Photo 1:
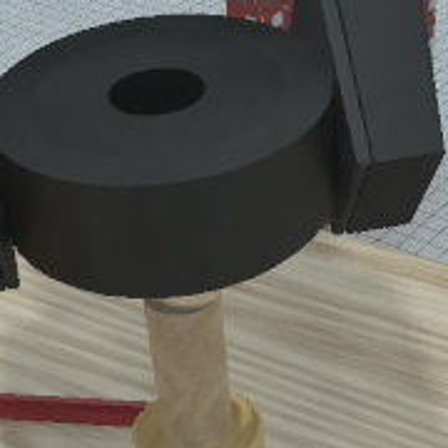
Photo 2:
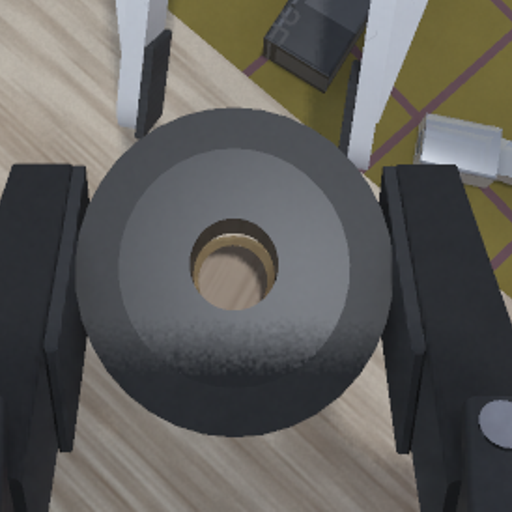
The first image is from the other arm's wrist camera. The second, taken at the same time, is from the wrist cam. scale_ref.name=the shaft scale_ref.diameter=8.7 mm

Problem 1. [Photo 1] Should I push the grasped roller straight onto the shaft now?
Yes. It's lined up and straight, so slide it straight on.
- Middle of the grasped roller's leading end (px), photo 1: (169, 204)
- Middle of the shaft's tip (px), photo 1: (181, 290)
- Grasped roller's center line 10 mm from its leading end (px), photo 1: (159, 116)
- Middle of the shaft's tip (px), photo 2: (232, 280)
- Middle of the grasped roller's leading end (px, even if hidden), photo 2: (233, 274)
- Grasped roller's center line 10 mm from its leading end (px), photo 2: (233, 266)
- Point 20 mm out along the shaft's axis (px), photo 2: (232, 264)
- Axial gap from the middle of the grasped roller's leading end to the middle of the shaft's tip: 1.09 cm
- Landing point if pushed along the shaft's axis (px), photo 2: (234, 282)
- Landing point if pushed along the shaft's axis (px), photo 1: (179, 289)
